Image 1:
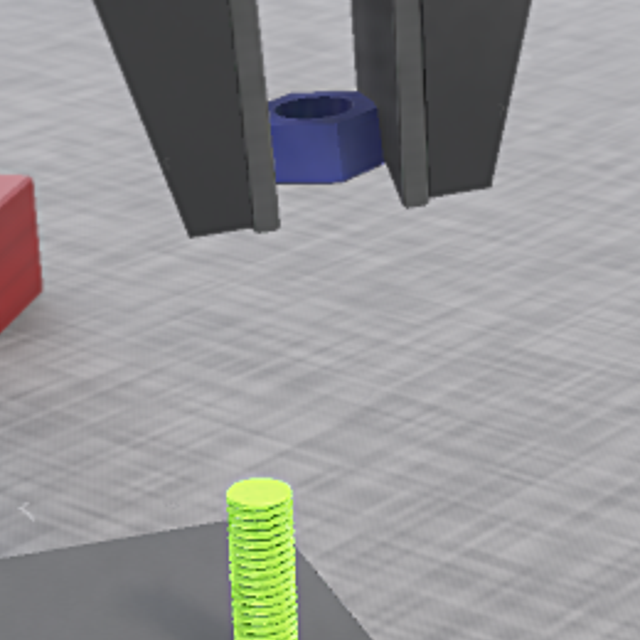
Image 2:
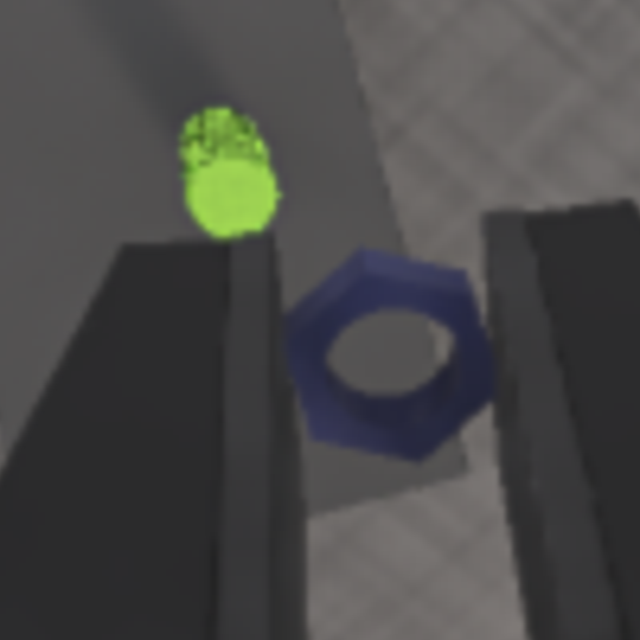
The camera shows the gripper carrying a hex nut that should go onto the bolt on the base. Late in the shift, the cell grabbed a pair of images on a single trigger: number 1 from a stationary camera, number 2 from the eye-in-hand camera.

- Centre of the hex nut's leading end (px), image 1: [320, 167]
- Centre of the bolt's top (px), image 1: [259, 490]
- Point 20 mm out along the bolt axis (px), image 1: [248, 276]
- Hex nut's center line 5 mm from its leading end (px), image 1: [313, 108]
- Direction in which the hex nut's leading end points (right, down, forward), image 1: [0.05, 0.88, 0.48]
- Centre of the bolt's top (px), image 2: [232, 197]
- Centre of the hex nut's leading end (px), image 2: [387, 338]
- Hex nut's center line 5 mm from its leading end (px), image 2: [393, 369]
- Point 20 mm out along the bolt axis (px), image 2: [251, 276]
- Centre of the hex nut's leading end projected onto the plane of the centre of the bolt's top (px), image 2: [327, 210]
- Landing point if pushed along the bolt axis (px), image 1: [330, 491]
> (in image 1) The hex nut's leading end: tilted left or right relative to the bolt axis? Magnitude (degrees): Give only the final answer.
4° right
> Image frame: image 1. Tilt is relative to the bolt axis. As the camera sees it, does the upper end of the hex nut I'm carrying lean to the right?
No
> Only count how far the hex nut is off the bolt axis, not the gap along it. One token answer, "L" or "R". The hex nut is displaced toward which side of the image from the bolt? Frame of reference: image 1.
R
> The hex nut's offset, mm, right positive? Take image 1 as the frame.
6.3 mm
